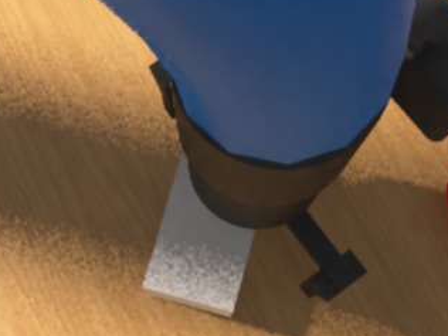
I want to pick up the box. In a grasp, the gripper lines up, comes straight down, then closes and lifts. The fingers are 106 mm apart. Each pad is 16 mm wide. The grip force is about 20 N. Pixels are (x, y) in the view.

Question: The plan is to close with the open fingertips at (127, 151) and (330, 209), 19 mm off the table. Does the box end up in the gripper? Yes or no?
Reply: Yes
